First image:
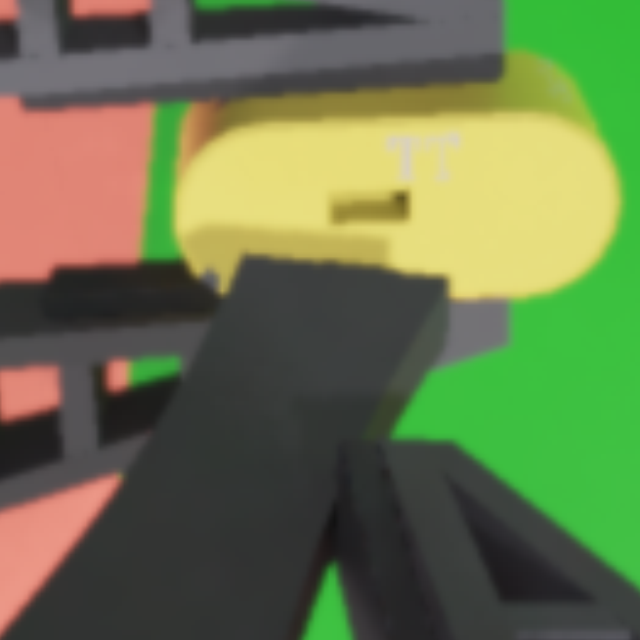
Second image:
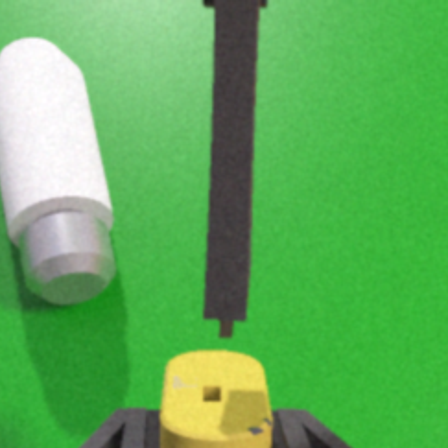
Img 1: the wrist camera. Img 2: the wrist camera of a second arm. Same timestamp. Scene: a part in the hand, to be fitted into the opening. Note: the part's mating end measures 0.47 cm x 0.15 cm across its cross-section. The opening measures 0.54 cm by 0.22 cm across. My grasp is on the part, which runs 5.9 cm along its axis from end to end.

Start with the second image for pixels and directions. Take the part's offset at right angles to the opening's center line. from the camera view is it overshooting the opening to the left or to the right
to the right
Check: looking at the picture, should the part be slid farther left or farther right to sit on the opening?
Farther left
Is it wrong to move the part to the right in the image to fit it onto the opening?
Yes
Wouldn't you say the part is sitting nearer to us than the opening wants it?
Yes
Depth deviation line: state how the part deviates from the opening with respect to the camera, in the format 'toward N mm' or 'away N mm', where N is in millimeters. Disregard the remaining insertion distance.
toward 1.1 mm
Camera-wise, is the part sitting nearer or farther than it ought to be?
nearer
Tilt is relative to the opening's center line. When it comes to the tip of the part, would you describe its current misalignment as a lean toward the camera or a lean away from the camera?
Away
